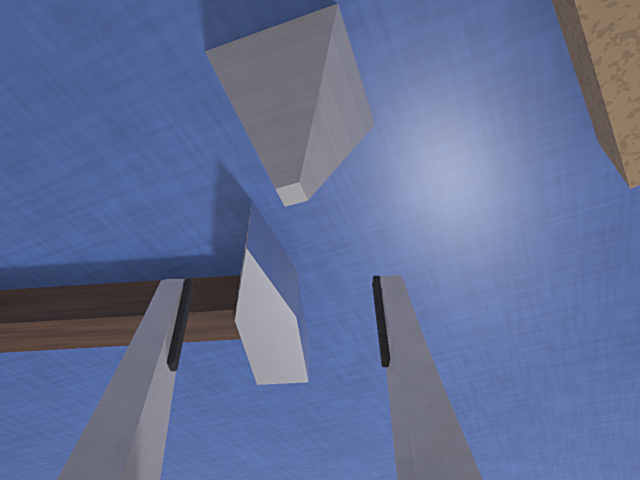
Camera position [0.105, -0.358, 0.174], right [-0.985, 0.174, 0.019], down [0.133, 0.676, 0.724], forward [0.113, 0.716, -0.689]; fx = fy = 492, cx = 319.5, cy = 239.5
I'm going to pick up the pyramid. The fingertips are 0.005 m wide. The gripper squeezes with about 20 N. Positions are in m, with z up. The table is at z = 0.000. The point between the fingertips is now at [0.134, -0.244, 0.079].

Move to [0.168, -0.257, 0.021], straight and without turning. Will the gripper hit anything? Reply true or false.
true

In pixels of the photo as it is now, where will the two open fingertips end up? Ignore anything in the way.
[119, 150] and [266, 148]

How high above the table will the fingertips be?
0.021 m
